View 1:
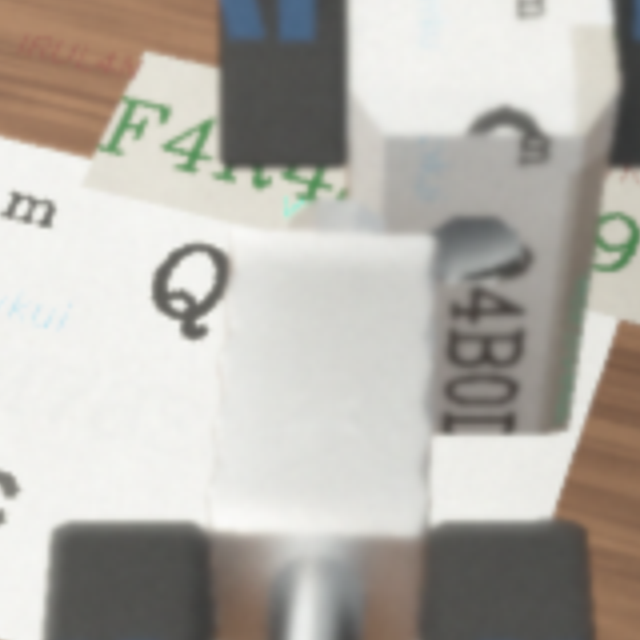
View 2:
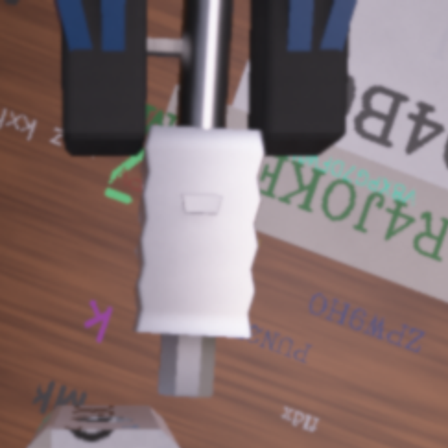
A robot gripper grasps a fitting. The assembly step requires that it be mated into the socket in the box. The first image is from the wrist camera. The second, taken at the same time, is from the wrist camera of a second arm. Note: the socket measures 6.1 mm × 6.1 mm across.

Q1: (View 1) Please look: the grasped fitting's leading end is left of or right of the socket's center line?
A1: left
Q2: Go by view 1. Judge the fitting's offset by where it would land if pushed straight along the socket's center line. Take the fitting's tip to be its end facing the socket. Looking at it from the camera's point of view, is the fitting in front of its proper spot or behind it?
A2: front
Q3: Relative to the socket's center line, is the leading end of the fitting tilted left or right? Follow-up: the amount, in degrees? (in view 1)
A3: 3° right
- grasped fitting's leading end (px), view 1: (337, 229)
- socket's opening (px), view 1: (472, 251)
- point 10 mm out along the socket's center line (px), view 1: (479, 379)
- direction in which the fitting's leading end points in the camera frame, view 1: [0.05, -0.82, 0.56]
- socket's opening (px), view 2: (104, 419)
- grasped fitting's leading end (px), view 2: (184, 395)
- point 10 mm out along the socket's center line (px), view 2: (104, 327)
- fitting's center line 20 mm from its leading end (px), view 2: (196, 197)
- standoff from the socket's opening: 3.1 mm
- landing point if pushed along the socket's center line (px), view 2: (184, 424)
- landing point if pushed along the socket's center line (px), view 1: (337, 191)
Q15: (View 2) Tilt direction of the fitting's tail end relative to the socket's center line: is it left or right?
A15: right
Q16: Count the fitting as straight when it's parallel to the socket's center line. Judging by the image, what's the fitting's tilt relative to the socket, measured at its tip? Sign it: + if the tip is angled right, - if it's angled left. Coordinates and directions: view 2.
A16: -3°
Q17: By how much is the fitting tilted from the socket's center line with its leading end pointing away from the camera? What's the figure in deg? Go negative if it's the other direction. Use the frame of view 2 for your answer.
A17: -1
